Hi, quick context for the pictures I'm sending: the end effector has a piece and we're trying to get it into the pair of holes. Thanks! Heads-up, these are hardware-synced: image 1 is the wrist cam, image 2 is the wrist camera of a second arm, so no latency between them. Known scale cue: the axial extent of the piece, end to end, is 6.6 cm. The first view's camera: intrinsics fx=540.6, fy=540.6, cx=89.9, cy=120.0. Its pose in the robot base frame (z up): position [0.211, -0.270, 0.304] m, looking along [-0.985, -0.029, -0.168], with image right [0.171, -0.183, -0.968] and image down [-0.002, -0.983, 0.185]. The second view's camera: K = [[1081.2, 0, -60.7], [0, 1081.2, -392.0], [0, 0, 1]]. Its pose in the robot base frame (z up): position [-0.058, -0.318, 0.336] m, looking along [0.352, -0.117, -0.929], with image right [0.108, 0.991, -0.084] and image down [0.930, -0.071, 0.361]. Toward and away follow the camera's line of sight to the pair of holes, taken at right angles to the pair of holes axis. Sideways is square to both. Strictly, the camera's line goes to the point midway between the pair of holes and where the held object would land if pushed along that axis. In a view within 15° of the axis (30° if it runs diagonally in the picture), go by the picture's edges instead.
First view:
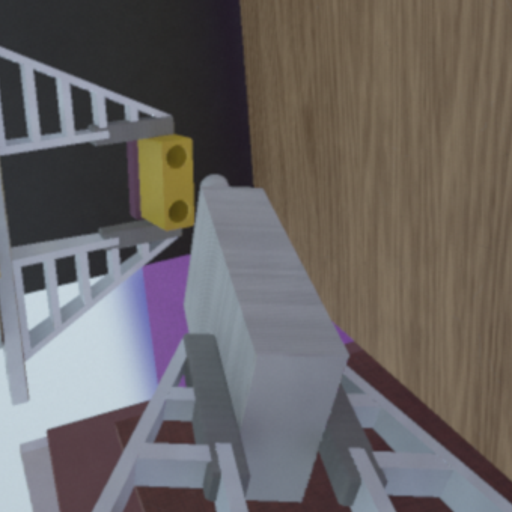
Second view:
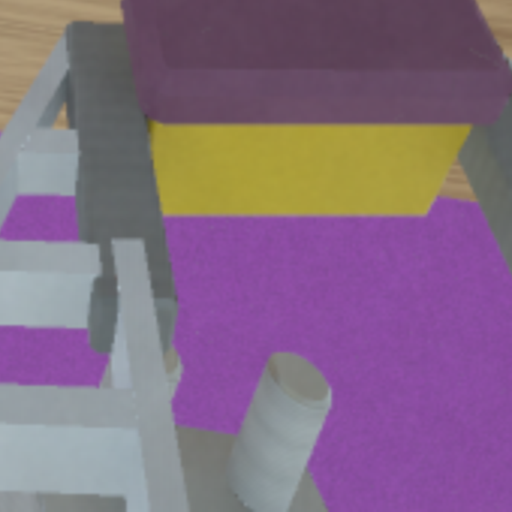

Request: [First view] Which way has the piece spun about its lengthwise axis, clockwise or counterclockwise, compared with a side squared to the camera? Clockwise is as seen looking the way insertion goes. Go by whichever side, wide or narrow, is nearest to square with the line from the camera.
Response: clockwise
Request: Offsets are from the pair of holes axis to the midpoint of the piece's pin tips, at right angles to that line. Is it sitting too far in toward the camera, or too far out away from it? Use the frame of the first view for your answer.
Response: Too far in toward the camera
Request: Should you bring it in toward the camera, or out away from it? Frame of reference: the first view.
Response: Out away from it
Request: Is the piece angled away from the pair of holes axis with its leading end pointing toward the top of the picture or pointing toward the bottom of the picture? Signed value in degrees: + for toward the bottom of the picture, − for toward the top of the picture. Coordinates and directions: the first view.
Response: -26
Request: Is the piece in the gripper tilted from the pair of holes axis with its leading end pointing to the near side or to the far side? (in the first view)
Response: far side
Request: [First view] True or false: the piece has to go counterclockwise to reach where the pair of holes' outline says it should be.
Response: True.
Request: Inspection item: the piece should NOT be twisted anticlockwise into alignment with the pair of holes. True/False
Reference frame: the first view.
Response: False
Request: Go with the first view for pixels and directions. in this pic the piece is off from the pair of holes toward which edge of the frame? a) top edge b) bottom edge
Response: b
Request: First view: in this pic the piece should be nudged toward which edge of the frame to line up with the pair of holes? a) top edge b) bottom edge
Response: a
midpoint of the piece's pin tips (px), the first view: (209,213)
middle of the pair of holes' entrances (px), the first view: (178,184)
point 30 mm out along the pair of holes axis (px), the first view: (235,207)
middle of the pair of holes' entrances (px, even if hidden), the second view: (266,159)
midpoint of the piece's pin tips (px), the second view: (227,362)
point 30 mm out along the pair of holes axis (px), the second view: (218,299)
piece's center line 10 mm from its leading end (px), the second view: (198,437)
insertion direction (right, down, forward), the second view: [0.03, -0.84, -0.55]
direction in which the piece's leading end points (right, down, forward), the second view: [0.30, -0.94, -0.13]
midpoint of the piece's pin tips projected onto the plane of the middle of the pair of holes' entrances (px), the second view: (276,233)
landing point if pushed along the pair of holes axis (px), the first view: (158,191)
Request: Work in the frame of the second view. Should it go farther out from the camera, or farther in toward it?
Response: Farther out from the camera, 6.9 mm.
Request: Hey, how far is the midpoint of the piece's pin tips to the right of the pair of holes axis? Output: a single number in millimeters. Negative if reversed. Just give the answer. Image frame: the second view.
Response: 3.2
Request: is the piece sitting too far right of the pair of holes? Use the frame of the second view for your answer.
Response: yes
